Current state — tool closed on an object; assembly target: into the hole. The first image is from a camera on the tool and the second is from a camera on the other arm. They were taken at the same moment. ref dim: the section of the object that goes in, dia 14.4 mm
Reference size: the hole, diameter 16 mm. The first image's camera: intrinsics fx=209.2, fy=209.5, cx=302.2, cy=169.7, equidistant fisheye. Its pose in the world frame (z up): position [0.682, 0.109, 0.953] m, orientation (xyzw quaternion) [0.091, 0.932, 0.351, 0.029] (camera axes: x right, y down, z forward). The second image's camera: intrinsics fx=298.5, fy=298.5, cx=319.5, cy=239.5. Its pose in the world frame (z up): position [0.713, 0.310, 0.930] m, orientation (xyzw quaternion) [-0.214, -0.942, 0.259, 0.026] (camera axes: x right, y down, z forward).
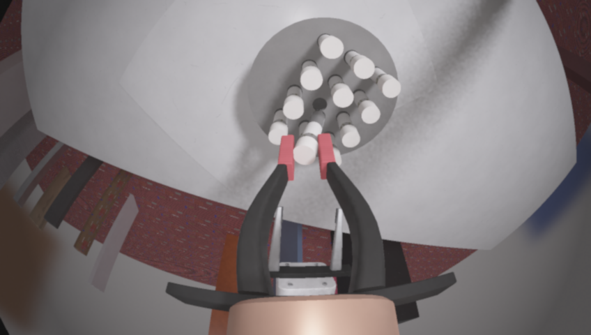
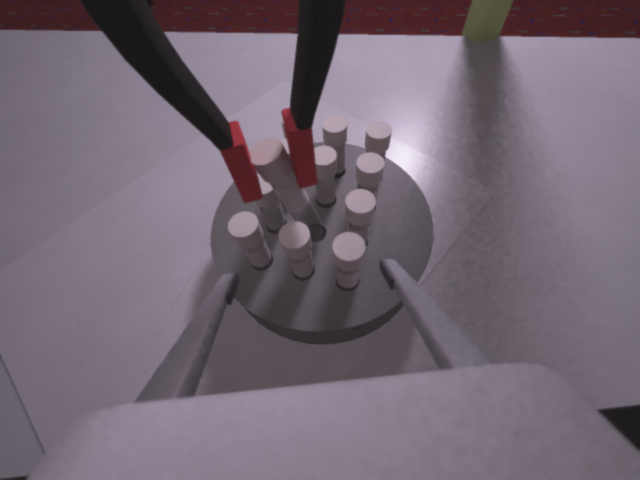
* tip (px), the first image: [320, 111]
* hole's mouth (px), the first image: [319, 104]
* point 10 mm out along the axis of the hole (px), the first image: [320, 108]
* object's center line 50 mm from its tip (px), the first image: [312, 133]
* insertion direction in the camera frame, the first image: [-0.01, -0.66, 0.75]
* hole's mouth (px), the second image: [315, 232]
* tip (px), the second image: [318, 236]
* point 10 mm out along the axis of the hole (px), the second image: [314, 225]
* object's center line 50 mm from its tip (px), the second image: [292, 193]
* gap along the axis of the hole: 4.9 mm
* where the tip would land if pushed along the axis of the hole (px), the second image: [318, 239]
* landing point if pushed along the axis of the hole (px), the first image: [320, 109]

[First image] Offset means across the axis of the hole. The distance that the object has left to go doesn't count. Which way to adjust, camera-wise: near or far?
Near.

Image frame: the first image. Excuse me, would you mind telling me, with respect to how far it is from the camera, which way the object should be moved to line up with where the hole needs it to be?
Nearer the camera

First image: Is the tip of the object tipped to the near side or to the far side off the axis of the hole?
far side

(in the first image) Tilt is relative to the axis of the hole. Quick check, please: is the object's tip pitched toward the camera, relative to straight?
No

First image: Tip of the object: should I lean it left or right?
Left.

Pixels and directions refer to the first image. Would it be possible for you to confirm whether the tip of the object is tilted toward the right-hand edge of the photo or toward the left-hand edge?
It is tilted toward the right-hand edge.
